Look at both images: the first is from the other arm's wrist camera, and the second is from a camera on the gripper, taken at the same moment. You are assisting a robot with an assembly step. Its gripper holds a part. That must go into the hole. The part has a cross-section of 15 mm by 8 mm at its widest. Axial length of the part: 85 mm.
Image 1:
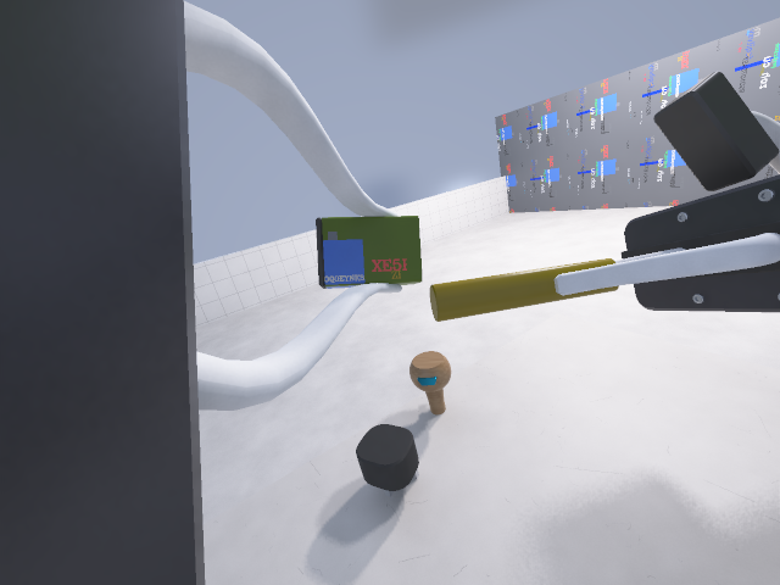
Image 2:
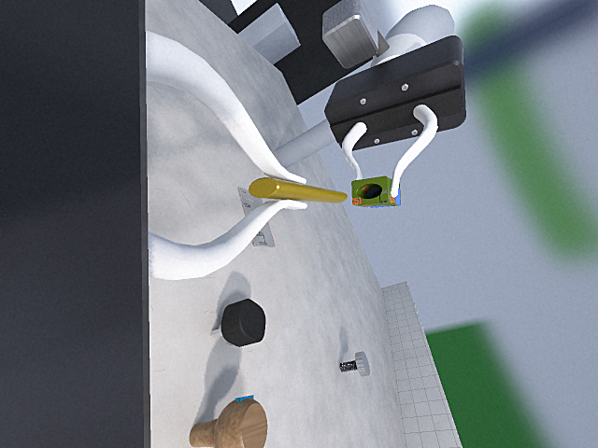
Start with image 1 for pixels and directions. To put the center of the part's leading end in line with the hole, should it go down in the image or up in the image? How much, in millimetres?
Up, 20.4 mm
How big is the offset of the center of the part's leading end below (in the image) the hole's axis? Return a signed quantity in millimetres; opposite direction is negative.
20.4
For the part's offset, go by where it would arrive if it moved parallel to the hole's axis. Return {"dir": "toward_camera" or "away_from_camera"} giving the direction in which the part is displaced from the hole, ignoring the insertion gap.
{"dir": "away_from_camera"}
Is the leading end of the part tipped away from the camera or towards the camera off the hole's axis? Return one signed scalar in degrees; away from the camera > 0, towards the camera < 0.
-3
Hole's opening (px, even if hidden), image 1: [415, 252]
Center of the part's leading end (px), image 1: [433, 303]
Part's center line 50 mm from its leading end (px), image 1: [544, 285]
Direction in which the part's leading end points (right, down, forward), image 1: [-0.97, 0.15, -0.20]
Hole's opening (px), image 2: [368, 191]
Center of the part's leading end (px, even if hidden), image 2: [337, 197]
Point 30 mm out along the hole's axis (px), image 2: [351, 185]
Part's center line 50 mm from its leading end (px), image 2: [303, 193]
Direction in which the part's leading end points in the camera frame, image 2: [0.48, -0.05, 0.88]
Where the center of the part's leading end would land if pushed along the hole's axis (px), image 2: [341, 198]
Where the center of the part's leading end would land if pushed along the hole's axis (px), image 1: [416, 304]
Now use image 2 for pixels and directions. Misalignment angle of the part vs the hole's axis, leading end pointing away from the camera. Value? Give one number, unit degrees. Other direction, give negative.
6
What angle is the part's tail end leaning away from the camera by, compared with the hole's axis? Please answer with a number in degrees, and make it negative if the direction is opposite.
-6
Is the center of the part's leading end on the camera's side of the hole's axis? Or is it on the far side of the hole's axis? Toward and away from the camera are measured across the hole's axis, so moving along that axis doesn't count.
Far side
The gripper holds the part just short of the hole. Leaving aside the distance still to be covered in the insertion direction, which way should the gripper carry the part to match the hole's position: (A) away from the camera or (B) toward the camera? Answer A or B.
B
